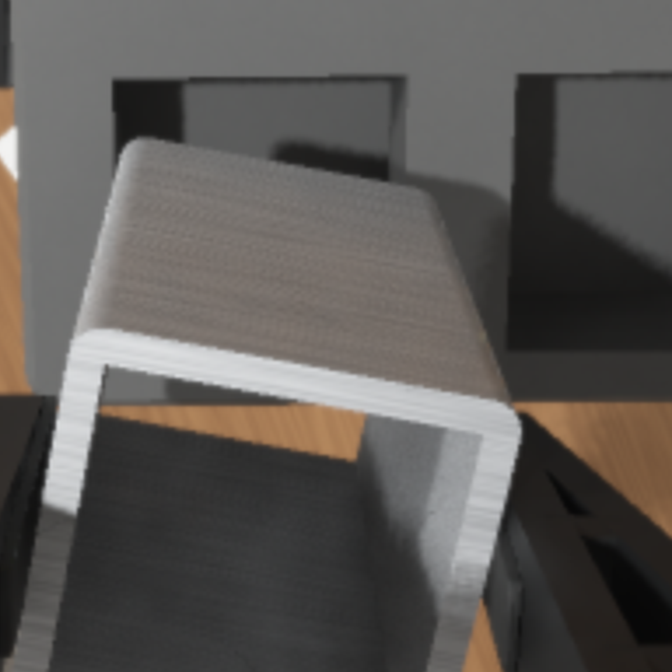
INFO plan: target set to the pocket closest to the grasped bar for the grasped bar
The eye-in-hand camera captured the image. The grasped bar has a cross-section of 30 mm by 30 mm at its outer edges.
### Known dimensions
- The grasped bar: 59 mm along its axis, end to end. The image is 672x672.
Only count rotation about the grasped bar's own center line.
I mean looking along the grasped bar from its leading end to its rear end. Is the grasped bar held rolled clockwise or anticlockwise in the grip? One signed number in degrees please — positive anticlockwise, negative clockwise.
+9.2
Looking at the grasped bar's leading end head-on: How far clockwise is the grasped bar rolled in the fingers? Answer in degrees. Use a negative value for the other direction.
-9.2
